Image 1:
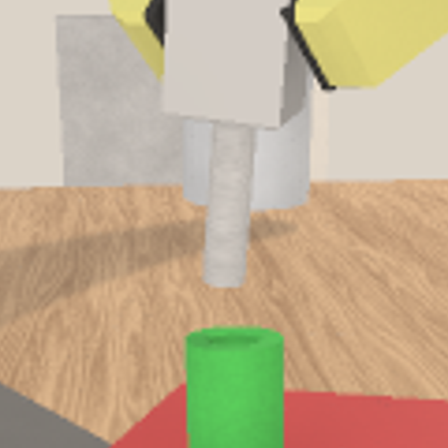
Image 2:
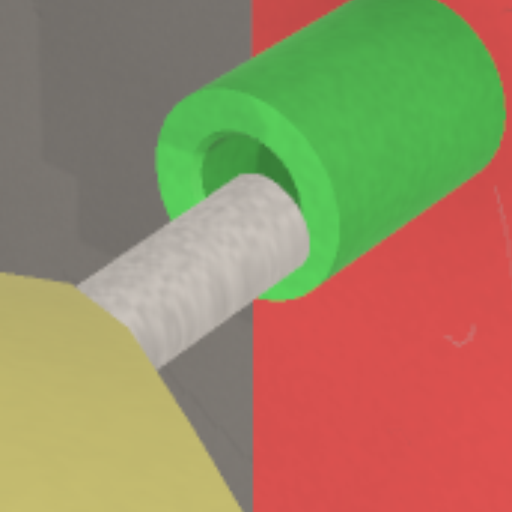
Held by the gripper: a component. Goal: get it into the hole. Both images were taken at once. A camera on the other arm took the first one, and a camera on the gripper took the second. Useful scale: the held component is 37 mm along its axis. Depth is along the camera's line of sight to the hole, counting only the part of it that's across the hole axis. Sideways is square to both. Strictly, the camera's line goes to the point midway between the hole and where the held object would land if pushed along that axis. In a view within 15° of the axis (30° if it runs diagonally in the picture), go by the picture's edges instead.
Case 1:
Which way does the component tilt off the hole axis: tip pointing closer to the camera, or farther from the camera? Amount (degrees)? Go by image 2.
8° closer
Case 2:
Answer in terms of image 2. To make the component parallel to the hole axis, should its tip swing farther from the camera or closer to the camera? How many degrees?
8° farther
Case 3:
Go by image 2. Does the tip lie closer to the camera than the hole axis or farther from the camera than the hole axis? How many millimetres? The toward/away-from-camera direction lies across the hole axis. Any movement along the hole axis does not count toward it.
6 mm closer
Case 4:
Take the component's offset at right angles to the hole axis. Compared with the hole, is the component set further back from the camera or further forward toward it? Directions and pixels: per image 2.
Further forward
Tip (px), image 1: (223, 280)
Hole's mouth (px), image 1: (234, 337)
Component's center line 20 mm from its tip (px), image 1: (234, 120)
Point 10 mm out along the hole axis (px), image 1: (232, 256)
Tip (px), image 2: (268, 221)
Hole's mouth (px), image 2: (245, 195)
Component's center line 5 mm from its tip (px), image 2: (201, 268)
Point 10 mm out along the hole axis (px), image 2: (128, 270)
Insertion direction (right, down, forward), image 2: [0.69, -0.25, 0.68]
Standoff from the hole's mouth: 6 mm
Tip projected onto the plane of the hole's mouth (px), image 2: (333, 178)
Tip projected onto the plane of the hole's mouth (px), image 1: (224, 325)
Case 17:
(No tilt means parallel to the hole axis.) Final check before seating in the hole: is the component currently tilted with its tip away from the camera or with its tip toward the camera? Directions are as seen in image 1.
It is tilted with its tip 7° away from the camera.
